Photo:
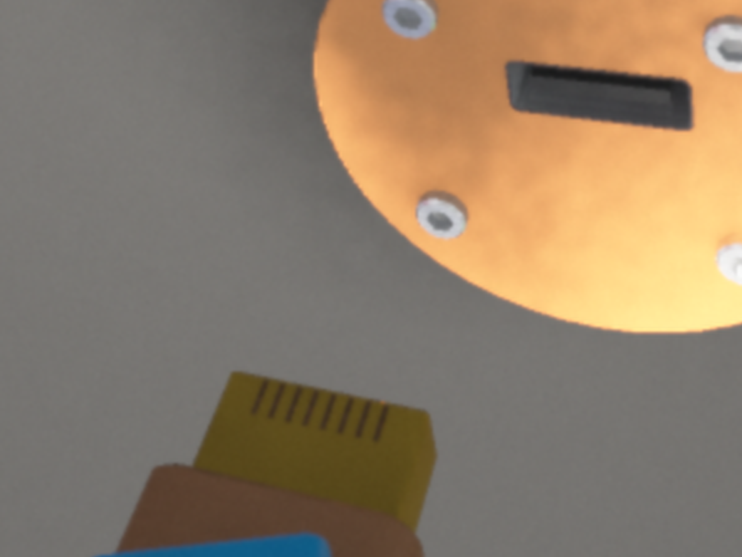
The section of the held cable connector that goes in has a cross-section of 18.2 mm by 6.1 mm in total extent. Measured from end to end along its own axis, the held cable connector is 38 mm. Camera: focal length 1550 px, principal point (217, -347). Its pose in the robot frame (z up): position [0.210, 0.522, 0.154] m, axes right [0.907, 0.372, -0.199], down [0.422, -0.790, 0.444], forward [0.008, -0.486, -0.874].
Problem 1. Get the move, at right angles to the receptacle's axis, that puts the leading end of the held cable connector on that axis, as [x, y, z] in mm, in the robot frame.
[13.3, 9.0, 2.7]
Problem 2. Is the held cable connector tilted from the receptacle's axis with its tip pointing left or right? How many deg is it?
0 degrees
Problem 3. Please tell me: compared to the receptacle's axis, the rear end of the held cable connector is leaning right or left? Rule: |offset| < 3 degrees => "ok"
ok
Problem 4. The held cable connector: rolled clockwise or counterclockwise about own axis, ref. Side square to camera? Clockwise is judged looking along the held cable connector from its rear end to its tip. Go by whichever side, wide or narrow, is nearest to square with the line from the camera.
Counterclockwise
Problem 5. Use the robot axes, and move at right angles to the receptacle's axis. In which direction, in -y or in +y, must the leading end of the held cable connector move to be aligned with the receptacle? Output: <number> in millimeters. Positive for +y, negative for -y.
9
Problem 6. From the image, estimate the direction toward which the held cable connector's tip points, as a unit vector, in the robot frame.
[0.14, 0.10, -0.98]
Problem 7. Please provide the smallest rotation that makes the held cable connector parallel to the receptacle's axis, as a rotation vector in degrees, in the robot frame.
[-1, 0, 0]
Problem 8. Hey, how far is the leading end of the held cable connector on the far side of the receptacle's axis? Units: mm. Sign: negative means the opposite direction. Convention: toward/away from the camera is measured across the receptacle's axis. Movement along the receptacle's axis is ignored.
5
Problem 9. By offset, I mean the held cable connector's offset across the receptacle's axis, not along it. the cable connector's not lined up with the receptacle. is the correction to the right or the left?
to the right
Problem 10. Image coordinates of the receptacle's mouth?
(598, 95)
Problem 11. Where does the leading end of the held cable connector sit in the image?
(332, 411)
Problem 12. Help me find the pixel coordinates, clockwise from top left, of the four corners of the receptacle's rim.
(507, 61), (688, 81), (691, 129), (513, 108)
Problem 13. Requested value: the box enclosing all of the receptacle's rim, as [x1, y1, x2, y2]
[507, 61, 691, 129]
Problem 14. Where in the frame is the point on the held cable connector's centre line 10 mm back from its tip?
(296, 516)
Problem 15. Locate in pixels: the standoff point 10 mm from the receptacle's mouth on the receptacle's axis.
(582, 164)
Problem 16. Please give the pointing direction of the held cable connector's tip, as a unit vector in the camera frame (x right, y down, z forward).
[0.36, -0.46, 0.81]
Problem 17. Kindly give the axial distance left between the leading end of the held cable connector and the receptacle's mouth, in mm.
42 mm
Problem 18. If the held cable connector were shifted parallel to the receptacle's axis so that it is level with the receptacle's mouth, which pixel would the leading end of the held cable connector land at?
(447, 81)
